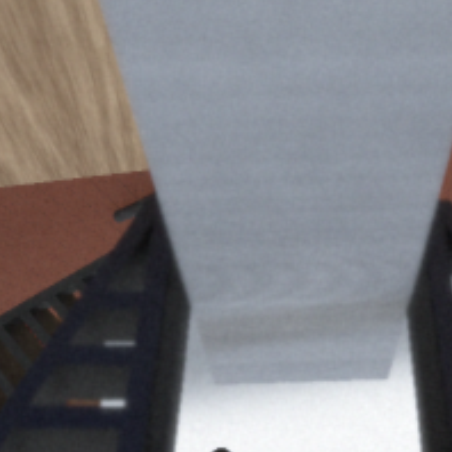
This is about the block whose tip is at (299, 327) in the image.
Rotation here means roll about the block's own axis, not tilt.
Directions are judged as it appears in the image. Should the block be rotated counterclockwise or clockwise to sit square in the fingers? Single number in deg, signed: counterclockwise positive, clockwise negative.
-2.0
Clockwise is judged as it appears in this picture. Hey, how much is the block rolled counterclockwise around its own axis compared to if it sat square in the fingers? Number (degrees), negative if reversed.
2.0
